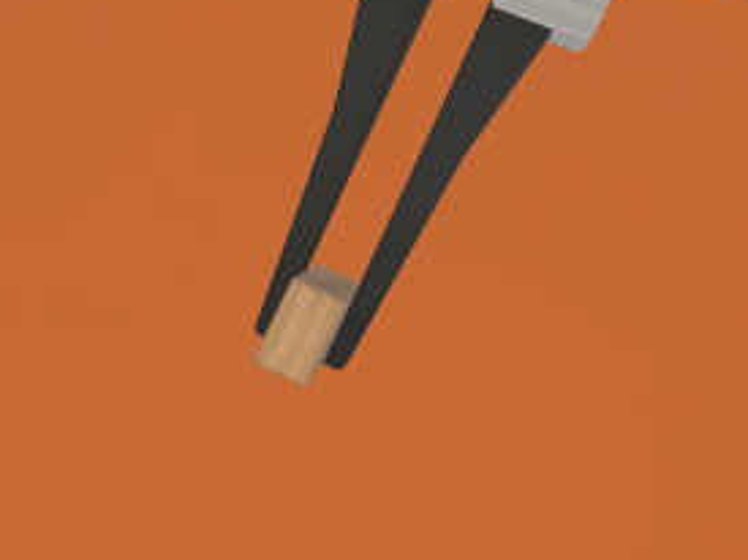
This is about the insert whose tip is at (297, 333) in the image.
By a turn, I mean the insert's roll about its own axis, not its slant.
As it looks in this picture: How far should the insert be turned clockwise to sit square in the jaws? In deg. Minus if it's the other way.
-1.7
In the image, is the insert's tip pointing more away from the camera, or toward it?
Toward
